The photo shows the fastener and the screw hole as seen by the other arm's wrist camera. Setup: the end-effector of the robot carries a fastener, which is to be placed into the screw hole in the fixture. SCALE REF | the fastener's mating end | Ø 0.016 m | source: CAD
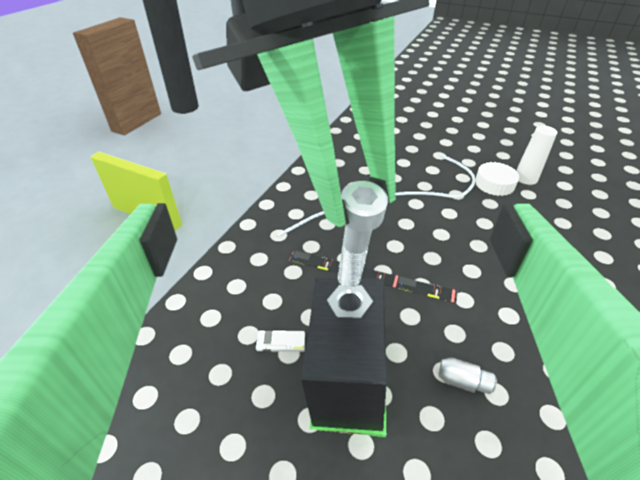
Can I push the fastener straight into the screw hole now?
No. Tilt the fastener's back end 7 degrees left and 11 degrees farther from the camera, pivoting on its tip. Move the fastener 3.5 mm closer to the camera. Then slide it straight in.
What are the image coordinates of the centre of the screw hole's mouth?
[349, 300]
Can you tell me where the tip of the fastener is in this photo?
[349, 279]
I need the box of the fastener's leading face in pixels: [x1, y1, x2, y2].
[338, 270, 359, 288]
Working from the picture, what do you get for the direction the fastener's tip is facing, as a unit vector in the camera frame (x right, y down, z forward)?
[-0.04, 0.60, 0.80]
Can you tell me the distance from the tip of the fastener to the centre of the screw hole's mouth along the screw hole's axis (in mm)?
19.8 mm
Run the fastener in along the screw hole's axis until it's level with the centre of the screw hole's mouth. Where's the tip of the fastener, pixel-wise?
[349, 296]
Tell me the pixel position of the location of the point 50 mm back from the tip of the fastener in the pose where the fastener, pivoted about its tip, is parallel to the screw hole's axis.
[346, 226]
